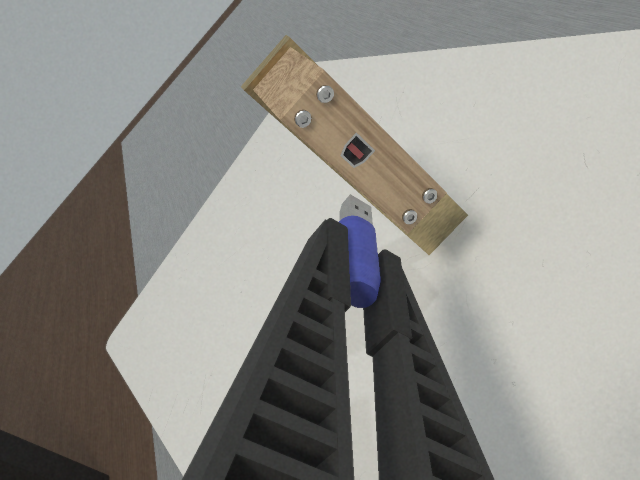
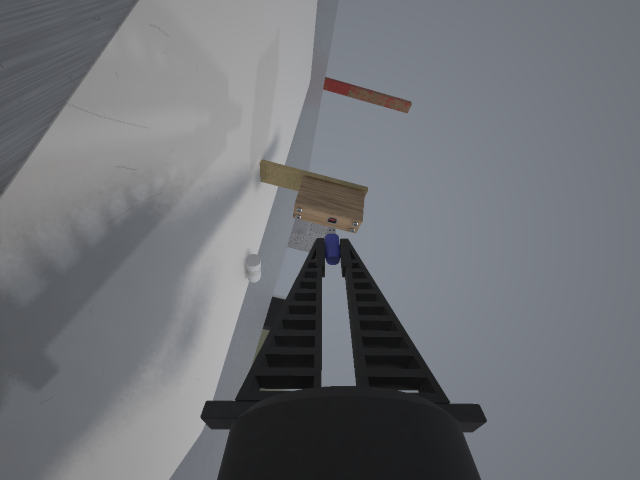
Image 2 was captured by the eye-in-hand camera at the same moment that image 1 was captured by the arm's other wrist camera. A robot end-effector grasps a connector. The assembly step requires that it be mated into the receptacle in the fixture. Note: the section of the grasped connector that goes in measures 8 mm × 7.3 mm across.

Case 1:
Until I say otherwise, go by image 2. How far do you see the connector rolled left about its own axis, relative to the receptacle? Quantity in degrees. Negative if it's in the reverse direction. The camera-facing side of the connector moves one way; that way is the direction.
12
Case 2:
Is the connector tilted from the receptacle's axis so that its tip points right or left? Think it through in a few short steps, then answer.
Tip at (331, 230)
30 mm back along its center line: (332, 251)
If it were straight, that would be at (326, 259)
The difference has a component of 4.8 px right
At about 1.27 px/mm, that's 4.8 / 1.27 = 3.8 mm
Its tail end leans asin(3.8 / 30) = 7° that way, so its tip points left
=> Left
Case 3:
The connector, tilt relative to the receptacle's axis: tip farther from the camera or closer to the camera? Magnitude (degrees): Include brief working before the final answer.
If it were straight, the connector would be seen about 53° from end-on
It's seen about 34° from end-on
Its tail end leans 53 - 34 = 19° closer to the camera, so its tip points farther from the camera
=> 19° farther
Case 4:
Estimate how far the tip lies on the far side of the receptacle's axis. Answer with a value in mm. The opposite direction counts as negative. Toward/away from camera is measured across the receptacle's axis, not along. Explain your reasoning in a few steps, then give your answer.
Image 2: tip at (331, 230), receptacle at (332, 220)
Image 1: tip at (353, 208), receptacle at (356, 151)
Let g be the gap along the axis, d the offset away from image 2's camera, and s the offset to the right in image 2
s ≈ 0.6 mm
In image 2 it looks 8.5 mm out along the axis: 0.77 g + 0.64 d = 8.5
In image 1 it looks 13.3 mm across the axis (down is positive): -0.99 d + 0.1 s = 13.3
Solving: g = 22.2 mm, d = -13.4 mm
=> -13.4
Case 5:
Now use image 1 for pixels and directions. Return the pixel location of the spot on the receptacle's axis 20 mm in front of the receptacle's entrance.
(378, 171)
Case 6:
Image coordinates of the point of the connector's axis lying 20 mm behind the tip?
(355, 247)
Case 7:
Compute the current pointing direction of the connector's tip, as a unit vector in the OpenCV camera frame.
[0.01, -0.60, 0.80]
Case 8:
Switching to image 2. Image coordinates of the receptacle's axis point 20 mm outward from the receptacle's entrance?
(329, 236)
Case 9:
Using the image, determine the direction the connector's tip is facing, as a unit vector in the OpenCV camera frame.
[0.01, -0.60, 0.80]
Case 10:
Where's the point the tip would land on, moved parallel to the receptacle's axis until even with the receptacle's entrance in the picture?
(334, 211)
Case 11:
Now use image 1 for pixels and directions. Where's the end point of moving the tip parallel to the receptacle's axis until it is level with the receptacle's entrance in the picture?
(331, 182)
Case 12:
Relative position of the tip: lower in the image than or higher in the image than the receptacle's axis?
Lower
